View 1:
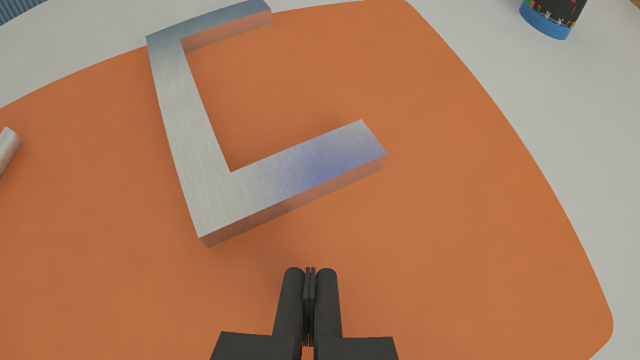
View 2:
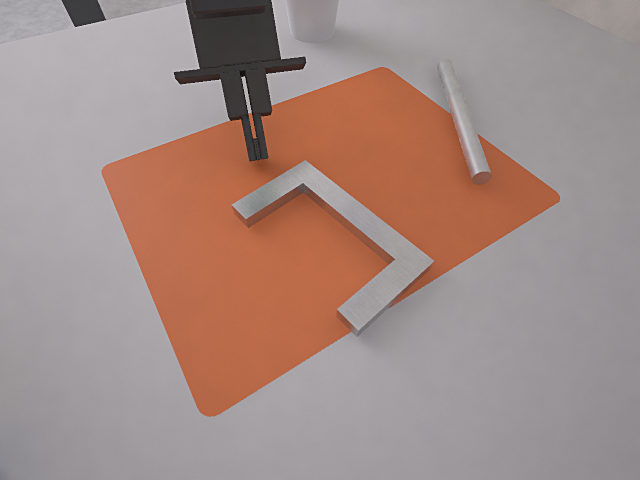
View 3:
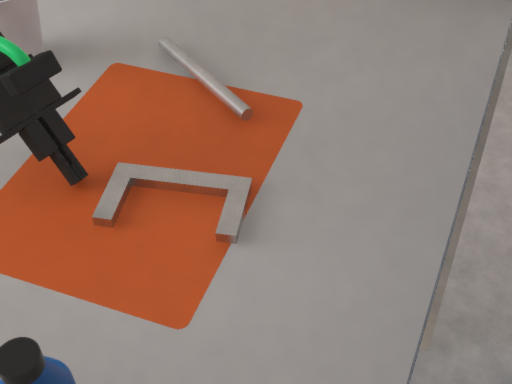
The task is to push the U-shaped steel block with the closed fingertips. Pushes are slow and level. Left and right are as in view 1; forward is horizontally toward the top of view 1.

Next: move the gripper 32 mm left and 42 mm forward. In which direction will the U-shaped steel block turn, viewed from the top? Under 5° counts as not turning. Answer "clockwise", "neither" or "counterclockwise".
neither

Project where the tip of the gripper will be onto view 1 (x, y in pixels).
(235, 188)

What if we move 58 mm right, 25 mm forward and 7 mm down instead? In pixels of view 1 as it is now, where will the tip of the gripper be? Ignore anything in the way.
(446, 232)

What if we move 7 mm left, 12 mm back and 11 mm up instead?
(287, 319)
